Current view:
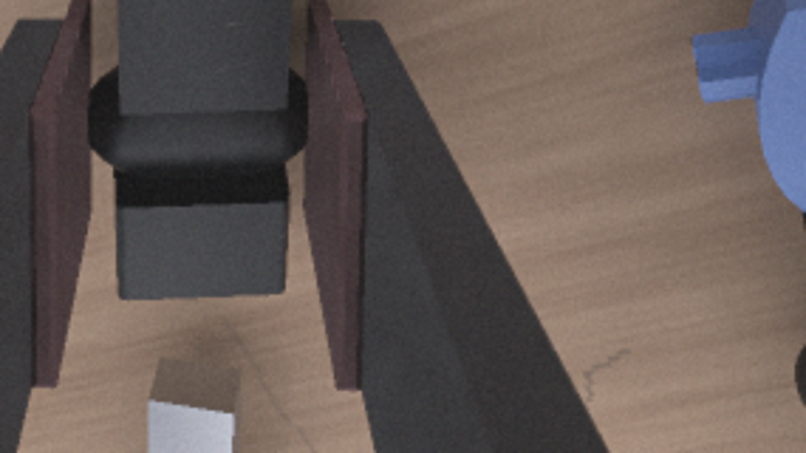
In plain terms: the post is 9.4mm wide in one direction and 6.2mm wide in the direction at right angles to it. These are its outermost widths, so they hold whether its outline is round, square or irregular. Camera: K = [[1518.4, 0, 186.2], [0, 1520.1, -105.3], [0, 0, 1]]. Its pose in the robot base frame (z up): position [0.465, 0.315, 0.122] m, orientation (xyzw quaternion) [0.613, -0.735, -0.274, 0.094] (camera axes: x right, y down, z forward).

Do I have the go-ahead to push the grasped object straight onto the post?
Not yet. Turn the grasped object 15° clockwise, as seen from its tail end. Then push it straight on.

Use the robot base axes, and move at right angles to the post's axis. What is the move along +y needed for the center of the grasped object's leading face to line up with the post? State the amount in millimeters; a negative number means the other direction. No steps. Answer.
0

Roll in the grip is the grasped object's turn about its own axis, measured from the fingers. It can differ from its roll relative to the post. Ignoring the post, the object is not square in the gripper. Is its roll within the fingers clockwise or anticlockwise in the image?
Anticlockwise

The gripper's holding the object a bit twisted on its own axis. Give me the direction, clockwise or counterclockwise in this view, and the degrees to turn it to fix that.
Clockwise, 4°

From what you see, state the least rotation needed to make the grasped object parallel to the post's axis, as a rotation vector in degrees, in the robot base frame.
[0, 0, 0]

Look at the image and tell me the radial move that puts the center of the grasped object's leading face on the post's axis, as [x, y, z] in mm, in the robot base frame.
[0.0, 0.1, 0.0]

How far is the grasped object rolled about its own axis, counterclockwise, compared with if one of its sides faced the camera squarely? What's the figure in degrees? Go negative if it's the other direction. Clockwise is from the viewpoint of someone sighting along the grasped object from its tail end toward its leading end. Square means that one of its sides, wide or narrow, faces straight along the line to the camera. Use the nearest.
4
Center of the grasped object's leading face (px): (198, 250)
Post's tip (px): (195, 384)
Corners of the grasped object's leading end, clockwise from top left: (115, 206), (272, 201), (286, 296), (117, 303)
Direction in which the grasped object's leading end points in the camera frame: [0.00, 0.85, 0.53]
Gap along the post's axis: 20 mm
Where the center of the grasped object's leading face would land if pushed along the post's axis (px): (197, 384)
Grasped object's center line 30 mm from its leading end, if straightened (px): (199, 15)
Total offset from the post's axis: 0 mm
